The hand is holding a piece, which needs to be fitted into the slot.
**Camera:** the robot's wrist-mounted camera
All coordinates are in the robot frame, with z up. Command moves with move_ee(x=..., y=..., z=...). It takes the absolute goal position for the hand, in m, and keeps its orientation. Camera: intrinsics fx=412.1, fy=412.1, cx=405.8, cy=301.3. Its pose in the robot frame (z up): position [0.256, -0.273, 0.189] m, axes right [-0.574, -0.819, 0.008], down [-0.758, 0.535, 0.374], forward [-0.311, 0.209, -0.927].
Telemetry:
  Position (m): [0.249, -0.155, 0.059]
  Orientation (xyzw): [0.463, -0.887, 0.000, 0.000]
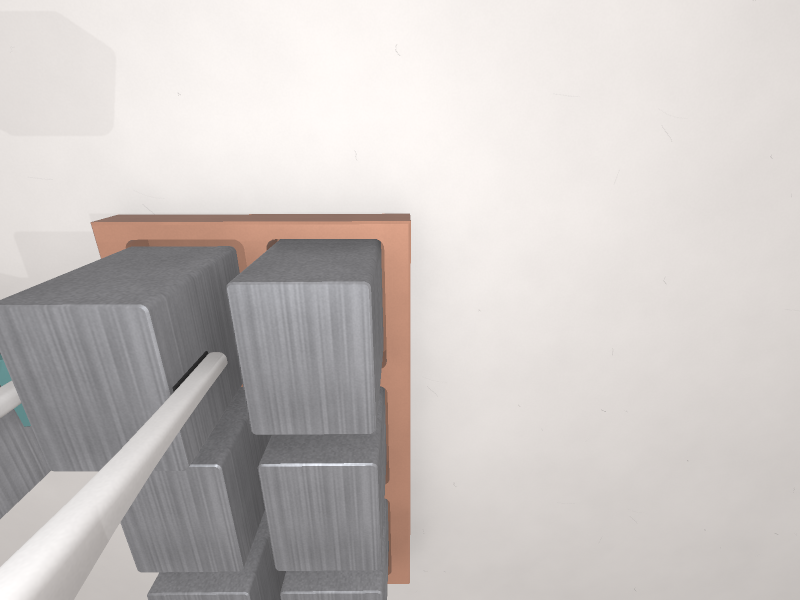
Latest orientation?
[0.463, -0.887, 0.000, 0.000]
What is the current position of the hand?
[0.249, -0.155, 0.059]
